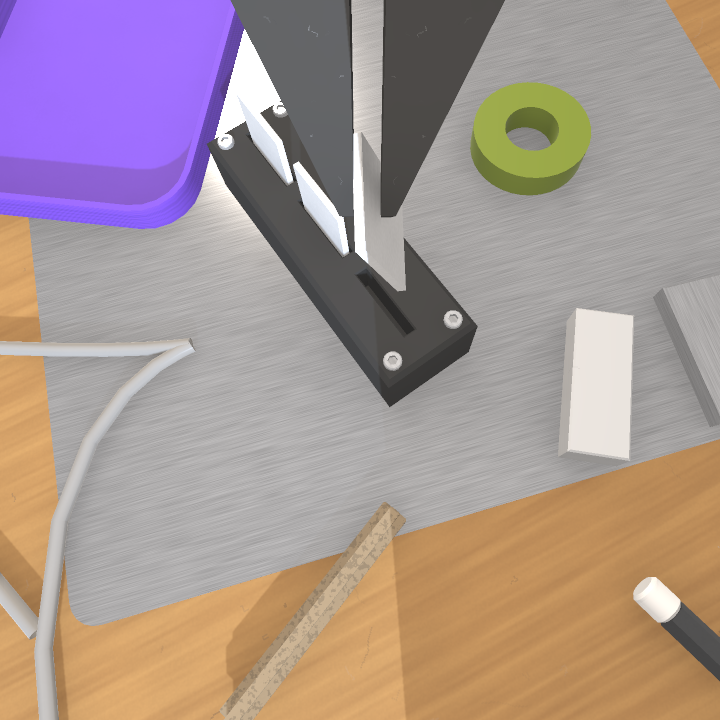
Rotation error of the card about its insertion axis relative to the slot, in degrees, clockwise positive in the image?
+35

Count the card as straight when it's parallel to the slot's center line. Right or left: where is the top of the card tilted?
left

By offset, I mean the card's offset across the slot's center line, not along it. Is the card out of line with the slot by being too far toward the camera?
Yes

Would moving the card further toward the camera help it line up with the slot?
No

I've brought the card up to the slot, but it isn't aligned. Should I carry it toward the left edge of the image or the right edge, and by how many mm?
The left edge, 4 mm

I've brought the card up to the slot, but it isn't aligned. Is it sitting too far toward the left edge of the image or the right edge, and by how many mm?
The right edge, 4 mm

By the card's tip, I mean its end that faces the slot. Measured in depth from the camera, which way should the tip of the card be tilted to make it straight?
Toward the camera
